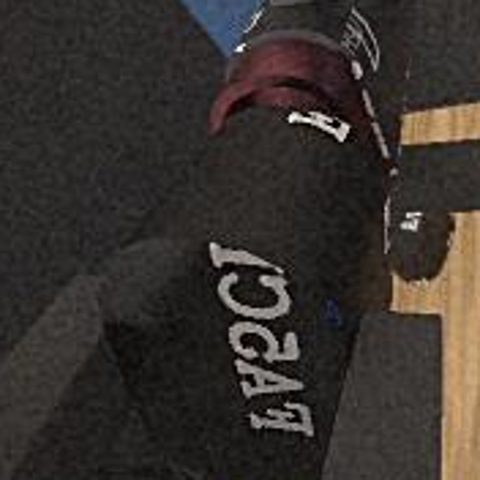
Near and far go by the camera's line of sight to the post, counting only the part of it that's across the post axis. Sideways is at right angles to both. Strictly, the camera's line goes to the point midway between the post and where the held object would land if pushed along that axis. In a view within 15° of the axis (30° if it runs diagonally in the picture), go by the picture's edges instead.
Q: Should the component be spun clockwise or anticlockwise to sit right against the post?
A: anticlockwise

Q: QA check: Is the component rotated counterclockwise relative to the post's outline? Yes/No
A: No

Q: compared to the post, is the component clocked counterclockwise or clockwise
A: clockwise

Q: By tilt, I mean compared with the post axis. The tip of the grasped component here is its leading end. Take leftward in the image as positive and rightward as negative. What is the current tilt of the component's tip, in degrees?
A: -6°

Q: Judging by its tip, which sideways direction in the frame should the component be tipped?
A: Left

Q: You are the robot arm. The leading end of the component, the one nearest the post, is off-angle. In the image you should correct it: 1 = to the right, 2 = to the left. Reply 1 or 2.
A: 2

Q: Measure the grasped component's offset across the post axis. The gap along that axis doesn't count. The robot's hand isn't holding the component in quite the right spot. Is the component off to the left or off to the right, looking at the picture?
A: It's off to the right.

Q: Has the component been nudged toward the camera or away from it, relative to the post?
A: Toward it

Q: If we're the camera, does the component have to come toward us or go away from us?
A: away from us

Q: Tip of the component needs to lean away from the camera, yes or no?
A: No
